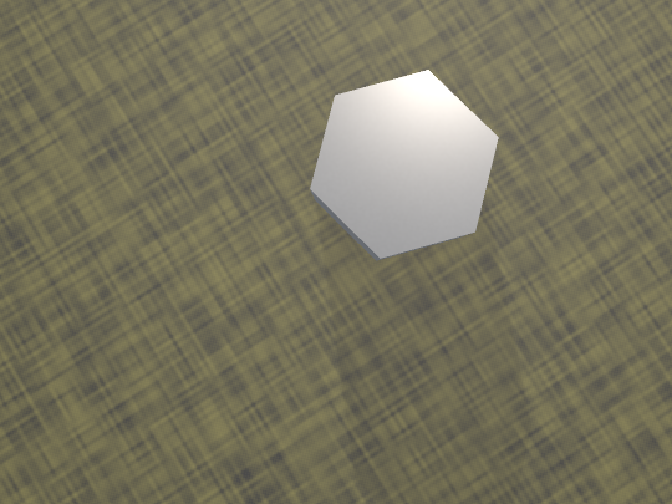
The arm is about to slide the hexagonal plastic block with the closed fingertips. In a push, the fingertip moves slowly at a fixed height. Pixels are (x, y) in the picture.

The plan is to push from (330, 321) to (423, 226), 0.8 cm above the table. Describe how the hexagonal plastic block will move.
It slides, and turns counterclockwise by about 30° (seen from above).
